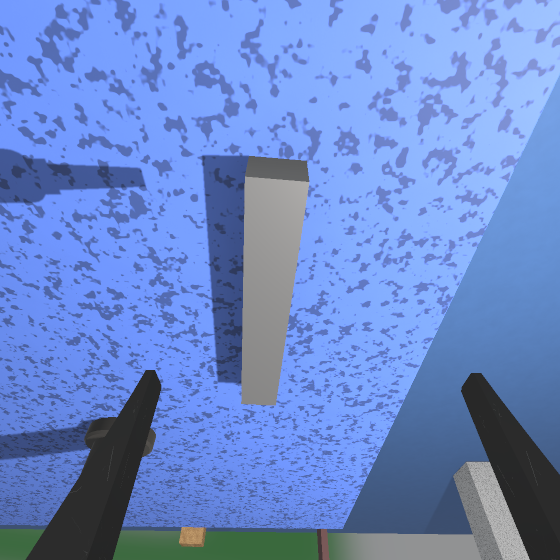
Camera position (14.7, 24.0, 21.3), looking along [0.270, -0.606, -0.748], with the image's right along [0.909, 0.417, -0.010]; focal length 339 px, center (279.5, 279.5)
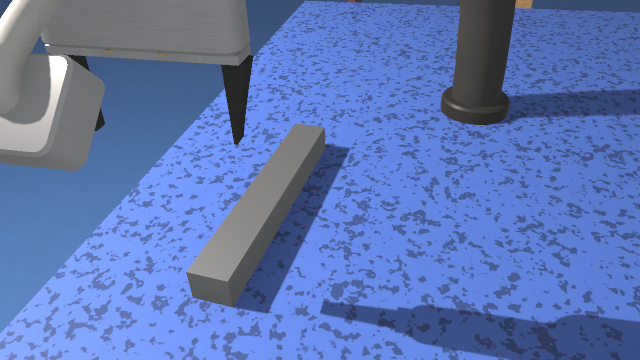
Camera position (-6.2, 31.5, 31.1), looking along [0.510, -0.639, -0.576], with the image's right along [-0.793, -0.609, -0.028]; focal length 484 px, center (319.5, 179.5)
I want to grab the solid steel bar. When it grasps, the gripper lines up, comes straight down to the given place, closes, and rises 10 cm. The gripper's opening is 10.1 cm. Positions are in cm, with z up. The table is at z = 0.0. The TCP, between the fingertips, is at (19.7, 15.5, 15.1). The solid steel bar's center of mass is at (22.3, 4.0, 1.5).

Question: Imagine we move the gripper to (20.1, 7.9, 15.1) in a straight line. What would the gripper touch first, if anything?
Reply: Nothing
